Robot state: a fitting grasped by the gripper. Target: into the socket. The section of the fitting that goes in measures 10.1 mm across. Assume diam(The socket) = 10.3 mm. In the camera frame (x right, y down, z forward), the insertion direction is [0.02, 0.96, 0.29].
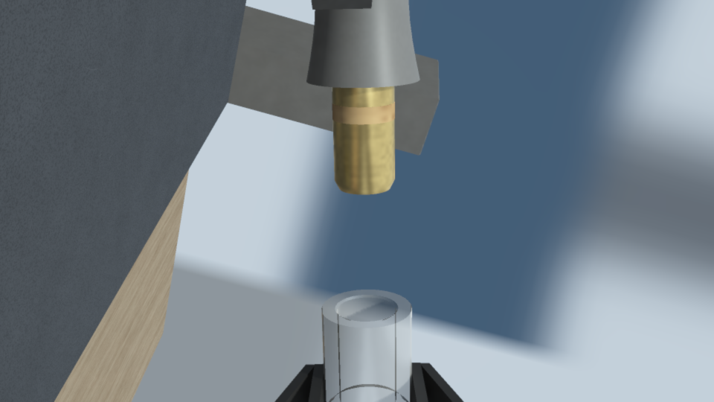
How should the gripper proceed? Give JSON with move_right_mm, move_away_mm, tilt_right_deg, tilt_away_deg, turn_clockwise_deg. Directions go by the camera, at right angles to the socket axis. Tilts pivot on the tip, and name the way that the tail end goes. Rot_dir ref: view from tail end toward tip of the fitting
{"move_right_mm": 0.0, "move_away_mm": 0.0, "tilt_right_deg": 0, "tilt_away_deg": 0, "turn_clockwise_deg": 0}
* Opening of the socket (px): (366, 307)
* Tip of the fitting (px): (364, 187)
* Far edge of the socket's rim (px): (366, 295)
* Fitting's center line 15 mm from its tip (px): (363, 97)
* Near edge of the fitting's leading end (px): (364, 194)
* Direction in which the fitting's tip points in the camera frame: [0.02, 0.96, 0.29]
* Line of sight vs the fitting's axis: 74 deg
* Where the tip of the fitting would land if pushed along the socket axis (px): (366, 307)
